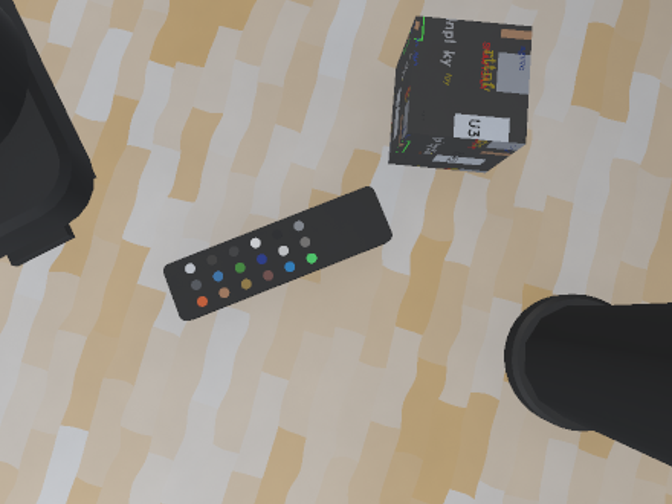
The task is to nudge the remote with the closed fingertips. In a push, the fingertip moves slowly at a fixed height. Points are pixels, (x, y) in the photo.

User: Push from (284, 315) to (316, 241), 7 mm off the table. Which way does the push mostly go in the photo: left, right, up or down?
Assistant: up

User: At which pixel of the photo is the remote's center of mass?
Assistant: (278, 253)

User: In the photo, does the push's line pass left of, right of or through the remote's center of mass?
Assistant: Right of it

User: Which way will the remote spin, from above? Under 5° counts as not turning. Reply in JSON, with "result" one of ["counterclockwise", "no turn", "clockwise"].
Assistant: {"result": "counterclockwise"}
